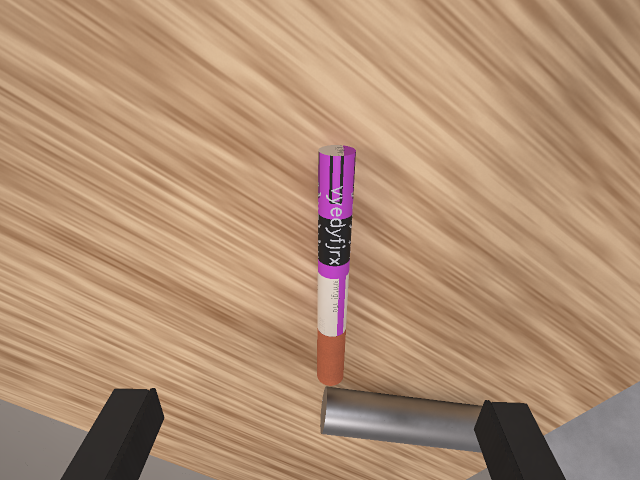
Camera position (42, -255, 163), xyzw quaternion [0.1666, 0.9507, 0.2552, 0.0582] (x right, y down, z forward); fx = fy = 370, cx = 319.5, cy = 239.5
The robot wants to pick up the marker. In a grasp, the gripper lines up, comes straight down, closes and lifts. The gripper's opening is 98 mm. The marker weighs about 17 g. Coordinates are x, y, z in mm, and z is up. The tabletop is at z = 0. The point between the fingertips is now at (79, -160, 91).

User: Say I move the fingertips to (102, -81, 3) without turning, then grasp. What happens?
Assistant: It's held firmly, and lifts cleanly.
